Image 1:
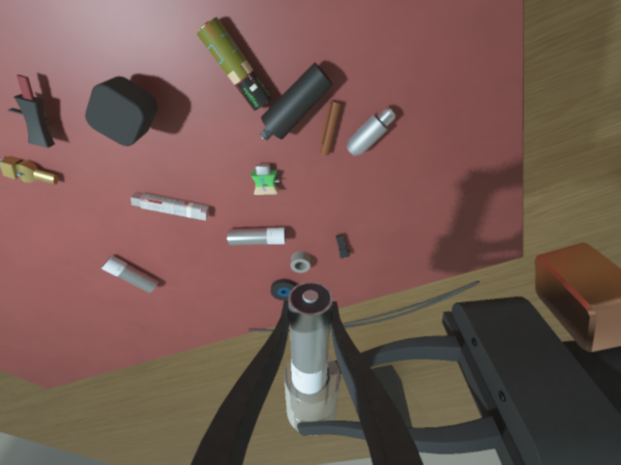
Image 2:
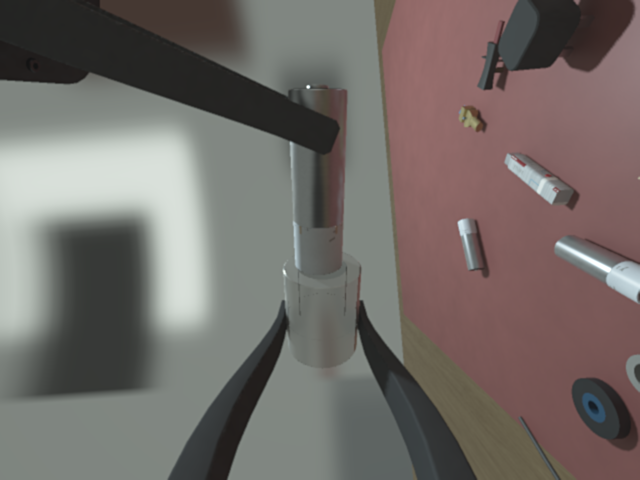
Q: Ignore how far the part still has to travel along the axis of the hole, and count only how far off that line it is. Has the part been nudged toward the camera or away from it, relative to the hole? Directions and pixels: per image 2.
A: Away from it
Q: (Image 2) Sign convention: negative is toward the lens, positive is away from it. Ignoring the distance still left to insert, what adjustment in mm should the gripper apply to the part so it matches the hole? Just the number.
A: -1.9
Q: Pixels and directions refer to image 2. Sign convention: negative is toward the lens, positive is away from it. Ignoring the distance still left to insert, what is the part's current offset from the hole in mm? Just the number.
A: 1.9
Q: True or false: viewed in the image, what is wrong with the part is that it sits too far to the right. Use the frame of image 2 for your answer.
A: False
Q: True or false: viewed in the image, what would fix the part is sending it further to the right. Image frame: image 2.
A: True
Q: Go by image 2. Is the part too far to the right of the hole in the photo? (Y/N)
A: N
